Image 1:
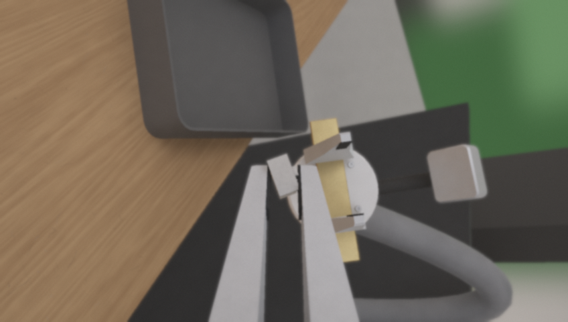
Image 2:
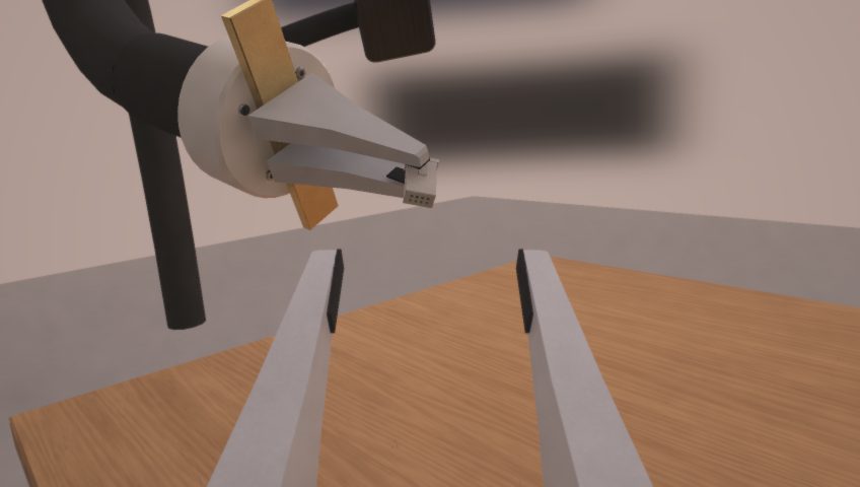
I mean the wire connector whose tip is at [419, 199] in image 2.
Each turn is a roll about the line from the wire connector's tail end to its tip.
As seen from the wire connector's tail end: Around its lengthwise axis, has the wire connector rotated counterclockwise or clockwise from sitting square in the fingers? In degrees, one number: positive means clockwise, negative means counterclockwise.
-20.2
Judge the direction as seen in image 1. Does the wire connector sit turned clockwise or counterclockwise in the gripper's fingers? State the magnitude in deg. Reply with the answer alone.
20.2 degrees counterclockwise
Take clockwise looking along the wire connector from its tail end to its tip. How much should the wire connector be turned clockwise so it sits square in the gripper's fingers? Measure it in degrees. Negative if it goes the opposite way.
20.2
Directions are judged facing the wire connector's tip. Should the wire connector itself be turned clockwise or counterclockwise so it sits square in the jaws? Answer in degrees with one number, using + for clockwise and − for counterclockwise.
-20.2
